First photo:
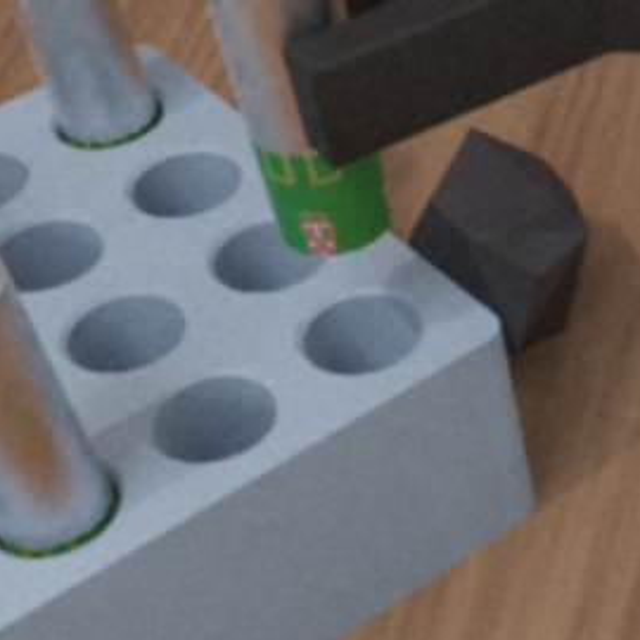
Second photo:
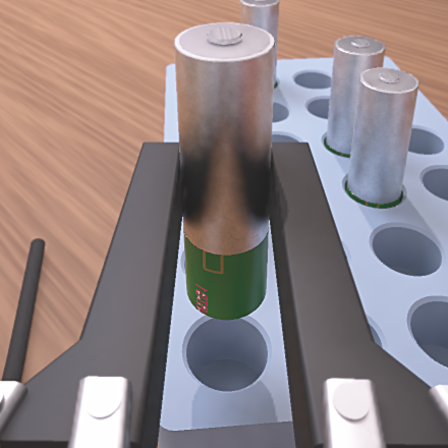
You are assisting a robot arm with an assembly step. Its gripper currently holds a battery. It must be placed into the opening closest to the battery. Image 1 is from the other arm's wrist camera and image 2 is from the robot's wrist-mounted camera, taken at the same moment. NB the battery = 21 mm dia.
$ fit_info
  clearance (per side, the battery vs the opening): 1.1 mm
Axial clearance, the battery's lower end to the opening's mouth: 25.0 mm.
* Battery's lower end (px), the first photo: [336, 220]
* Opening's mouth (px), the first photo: [361, 329]
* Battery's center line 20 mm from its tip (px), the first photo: [309, 123]
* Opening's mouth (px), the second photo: [226, 348]
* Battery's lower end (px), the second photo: [226, 286]
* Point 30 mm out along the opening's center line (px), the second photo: [226, 269]
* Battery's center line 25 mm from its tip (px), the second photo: [225, 210]
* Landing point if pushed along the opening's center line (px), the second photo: [226, 351]
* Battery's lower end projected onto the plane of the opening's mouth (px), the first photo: [366, 328]
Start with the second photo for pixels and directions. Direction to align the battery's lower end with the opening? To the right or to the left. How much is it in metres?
0.0001 m right
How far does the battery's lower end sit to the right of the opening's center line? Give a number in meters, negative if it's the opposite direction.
-0.0001
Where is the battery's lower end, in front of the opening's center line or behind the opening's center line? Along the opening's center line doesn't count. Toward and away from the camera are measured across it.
In front
